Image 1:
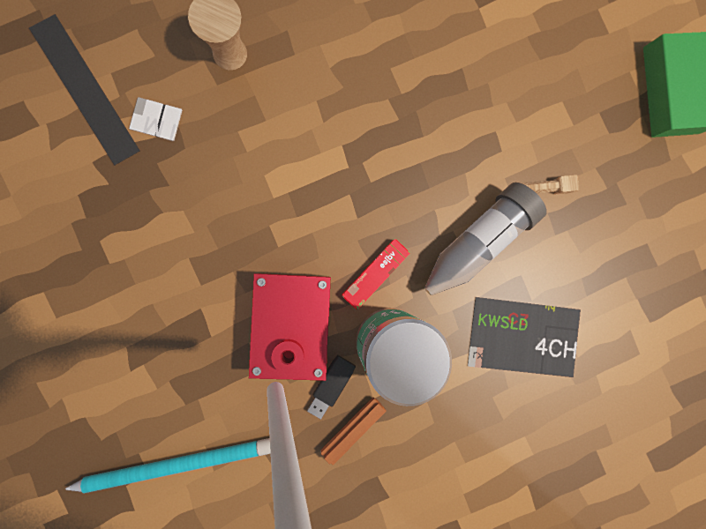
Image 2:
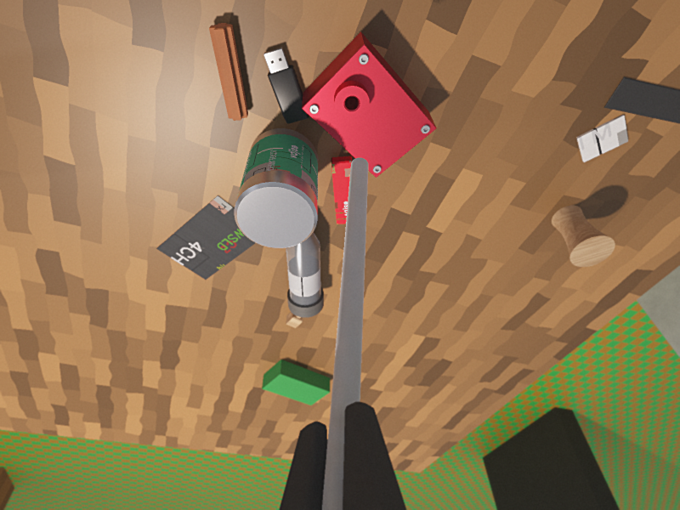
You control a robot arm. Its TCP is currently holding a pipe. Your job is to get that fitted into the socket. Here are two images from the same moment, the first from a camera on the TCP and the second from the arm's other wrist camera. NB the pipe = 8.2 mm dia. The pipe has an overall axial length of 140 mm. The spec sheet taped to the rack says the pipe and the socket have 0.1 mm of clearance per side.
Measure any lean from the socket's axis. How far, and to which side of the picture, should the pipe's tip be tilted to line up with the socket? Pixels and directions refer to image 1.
8° to the right

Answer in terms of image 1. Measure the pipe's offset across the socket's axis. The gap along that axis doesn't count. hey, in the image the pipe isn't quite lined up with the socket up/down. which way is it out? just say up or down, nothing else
down
